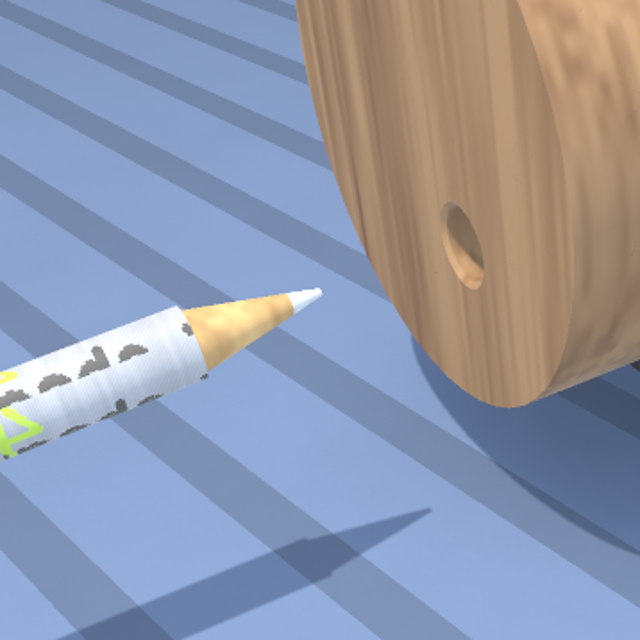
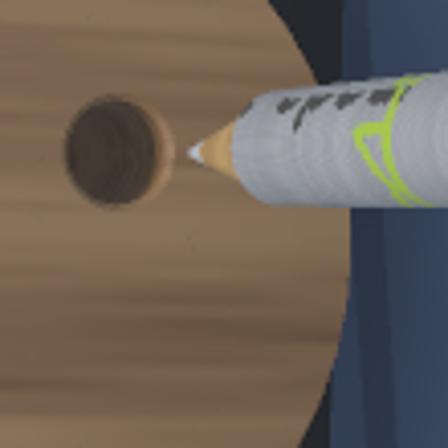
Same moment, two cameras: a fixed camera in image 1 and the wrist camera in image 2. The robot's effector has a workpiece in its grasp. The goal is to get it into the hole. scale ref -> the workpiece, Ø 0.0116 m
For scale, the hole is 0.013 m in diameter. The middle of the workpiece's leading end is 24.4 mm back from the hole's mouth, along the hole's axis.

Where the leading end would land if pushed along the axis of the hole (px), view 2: (121, 158)
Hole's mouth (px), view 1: (461, 246)
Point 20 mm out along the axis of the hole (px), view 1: (348, 283)
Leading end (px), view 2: (193, 152)
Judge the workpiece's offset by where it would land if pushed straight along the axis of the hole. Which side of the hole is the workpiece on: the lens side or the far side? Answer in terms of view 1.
the far side
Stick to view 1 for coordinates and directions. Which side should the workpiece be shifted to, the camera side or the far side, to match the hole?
The camera side, 0.9 mm.
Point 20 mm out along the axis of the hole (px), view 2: (176, 146)
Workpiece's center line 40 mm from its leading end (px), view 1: (65, 391)
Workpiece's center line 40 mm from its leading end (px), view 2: (381, 143)
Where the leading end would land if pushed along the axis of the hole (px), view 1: (459, 246)
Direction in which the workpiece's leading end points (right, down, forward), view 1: [0.84, -0.39, 0.37]
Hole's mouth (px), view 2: (119, 152)
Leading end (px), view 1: (320, 291)
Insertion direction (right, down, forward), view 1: [0.84, -0.34, 0.41]
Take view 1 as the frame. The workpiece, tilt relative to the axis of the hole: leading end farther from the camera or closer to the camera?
Closer
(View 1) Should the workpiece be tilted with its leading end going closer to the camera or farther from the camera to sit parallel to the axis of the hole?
Farther
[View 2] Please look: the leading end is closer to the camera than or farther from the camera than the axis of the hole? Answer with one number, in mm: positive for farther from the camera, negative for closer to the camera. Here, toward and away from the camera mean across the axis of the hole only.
0.3
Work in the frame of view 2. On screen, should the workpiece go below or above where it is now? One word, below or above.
above
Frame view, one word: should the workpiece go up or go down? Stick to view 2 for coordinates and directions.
up
